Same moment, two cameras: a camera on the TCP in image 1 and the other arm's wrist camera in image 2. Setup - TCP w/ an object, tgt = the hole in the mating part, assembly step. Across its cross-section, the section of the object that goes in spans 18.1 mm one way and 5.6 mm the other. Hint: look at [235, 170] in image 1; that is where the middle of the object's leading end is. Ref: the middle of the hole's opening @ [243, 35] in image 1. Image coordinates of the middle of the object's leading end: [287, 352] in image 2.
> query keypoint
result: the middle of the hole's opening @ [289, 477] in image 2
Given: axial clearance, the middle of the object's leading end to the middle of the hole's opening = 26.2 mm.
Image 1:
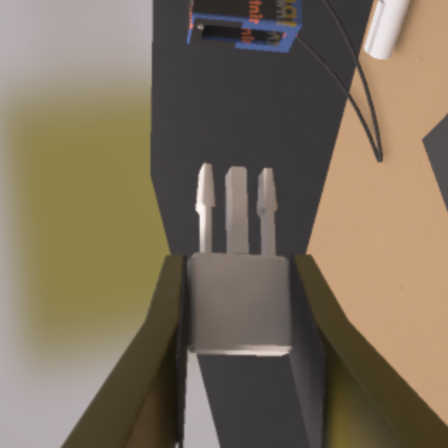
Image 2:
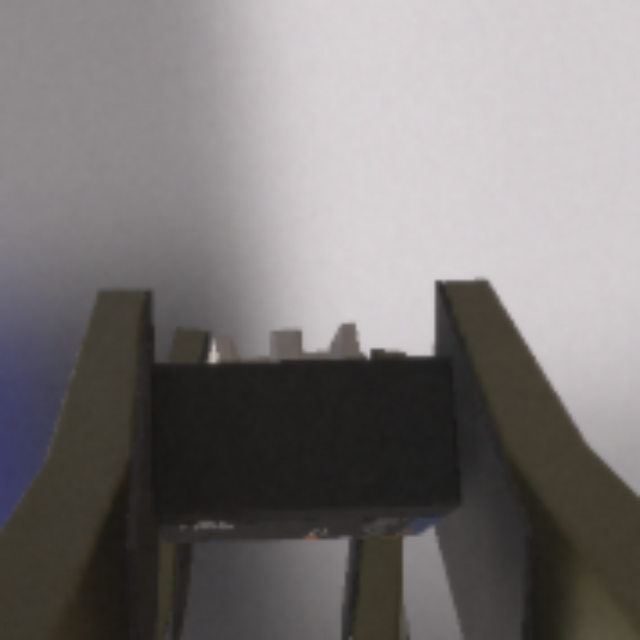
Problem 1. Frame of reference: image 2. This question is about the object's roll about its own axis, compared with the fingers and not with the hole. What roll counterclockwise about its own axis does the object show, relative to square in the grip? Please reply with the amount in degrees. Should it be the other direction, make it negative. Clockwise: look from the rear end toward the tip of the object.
-11
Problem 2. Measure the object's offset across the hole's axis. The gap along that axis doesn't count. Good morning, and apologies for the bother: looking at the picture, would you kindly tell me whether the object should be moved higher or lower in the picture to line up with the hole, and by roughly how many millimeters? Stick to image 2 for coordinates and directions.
Lower, by 16.9 mm
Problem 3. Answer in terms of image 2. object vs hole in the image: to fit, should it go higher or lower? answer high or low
low
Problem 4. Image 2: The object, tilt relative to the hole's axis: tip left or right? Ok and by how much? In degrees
1 deg left
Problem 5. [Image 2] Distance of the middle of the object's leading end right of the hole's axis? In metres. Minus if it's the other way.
0.0010
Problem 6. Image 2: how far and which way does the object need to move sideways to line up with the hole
1.0 mm left
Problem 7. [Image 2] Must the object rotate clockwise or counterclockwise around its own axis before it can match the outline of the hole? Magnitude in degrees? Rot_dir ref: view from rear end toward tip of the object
3 deg counterclockwise
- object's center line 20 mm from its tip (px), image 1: [237, 253]
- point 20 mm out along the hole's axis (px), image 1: [243, 115]
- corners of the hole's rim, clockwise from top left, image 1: [204, 24], [286, 32], [280, 46], [200, 39]
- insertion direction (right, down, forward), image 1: [0.02, -0.93, 0.37]
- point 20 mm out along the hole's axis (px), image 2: [282, 497]
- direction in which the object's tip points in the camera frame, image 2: [-0.01, -0.35, -0.94]
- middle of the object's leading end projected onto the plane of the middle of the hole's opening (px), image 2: [297, 306]
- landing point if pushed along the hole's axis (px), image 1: [236, 72]
